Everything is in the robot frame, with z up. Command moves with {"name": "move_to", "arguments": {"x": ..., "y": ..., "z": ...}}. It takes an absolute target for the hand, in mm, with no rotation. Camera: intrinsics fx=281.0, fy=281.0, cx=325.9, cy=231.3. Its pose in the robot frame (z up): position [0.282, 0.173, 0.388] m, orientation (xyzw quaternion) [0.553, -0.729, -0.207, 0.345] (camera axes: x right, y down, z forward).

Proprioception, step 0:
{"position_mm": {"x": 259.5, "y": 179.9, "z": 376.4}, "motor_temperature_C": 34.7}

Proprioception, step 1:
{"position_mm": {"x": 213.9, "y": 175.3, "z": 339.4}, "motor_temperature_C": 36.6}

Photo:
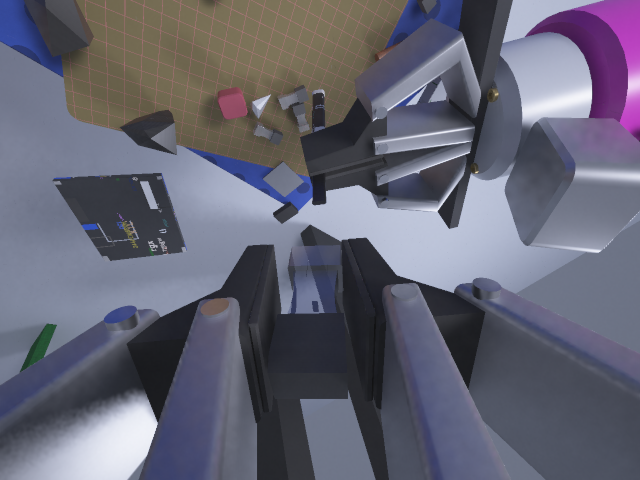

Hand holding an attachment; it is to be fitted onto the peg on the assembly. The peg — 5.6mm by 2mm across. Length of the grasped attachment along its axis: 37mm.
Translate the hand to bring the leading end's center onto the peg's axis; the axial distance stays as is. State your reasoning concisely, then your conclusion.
Now at {"x": 213.9, "y": 175.3, "z": 339.4}
Move by {"x": -4.3, "y": 0.1, "z": 0.0}
x: 213.9 - 4.3 = 209.6
y: 175.3 + 0.1 = 175.4
z: 339.4 + 0.0 = 339.4
So: {"name": "move_to", "arguments": {"x": 209.6, "y": 175.4, "z": 339.4}}

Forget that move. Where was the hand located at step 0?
{"x": 259.5, "y": 179.9, "z": 376.4}

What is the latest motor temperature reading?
36.6 C
